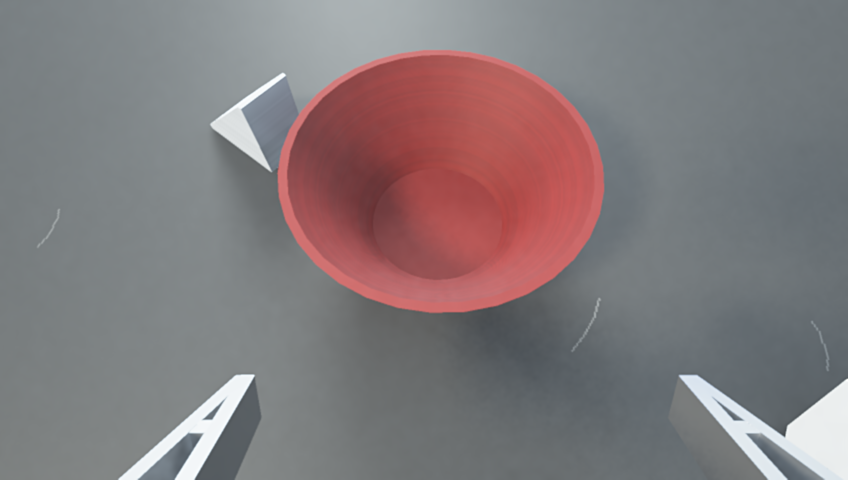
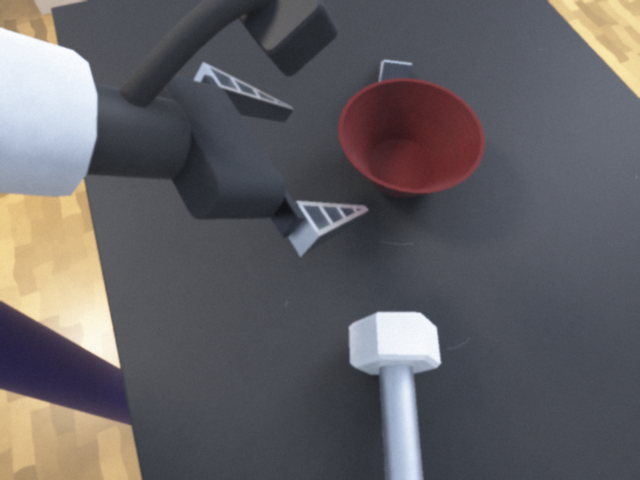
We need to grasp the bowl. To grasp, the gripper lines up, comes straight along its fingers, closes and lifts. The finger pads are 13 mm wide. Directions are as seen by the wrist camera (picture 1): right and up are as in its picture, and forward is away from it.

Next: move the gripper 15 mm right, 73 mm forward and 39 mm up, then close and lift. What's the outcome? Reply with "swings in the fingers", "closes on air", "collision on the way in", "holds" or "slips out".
collision on the way in

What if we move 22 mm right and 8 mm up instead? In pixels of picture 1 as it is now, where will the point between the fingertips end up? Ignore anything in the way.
(554, 366)

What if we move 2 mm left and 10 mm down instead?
(455, 435)

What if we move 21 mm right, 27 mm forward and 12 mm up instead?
(525, 328)
